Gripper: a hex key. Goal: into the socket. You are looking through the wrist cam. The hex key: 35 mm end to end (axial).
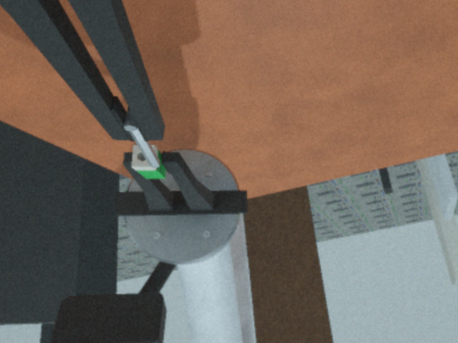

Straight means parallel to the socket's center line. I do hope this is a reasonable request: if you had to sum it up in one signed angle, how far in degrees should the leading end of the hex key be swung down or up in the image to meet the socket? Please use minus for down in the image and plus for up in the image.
+11°

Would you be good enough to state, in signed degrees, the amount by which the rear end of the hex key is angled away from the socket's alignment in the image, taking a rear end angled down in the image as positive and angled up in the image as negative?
-11°

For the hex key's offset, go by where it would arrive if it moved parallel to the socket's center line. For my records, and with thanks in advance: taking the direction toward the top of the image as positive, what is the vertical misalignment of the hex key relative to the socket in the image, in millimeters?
-4 mm

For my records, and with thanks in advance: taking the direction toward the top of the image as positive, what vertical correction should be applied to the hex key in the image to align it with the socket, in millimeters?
+4 mm

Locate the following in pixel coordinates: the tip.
(155, 164)

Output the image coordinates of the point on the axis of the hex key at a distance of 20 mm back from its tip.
(142, 141)

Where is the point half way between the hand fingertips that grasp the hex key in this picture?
(140, 135)

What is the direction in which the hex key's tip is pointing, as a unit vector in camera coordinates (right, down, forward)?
[-0.02, 0.47, 0.88]

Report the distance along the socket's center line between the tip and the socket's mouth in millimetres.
0 mm

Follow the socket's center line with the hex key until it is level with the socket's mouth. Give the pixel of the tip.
(155, 164)
